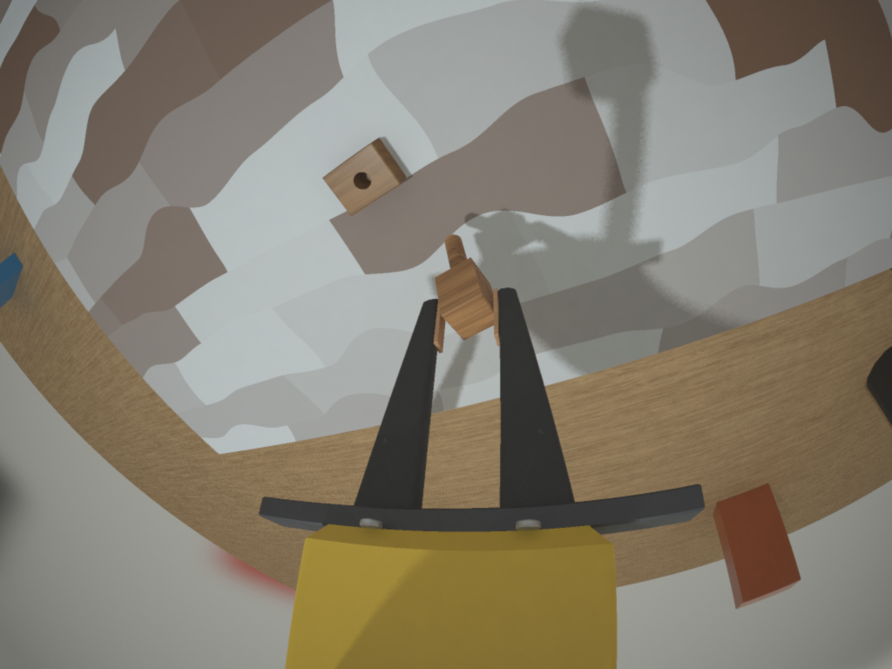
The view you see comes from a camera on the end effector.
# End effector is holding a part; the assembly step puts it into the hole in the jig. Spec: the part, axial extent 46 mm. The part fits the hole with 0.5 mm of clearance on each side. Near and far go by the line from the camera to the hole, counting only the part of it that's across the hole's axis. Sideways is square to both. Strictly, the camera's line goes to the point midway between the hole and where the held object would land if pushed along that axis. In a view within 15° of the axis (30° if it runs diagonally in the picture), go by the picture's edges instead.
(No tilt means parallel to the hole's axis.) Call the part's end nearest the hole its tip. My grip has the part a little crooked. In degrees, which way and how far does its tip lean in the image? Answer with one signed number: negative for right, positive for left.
14.6°

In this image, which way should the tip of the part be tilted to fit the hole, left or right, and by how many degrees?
Right, 14.6 degrees

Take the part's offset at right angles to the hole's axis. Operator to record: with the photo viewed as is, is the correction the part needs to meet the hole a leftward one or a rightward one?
Leftward

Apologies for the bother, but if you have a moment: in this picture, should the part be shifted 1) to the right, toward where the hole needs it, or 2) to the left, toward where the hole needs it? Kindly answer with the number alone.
2

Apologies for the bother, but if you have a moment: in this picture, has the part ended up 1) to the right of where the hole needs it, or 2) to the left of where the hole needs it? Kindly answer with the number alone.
1
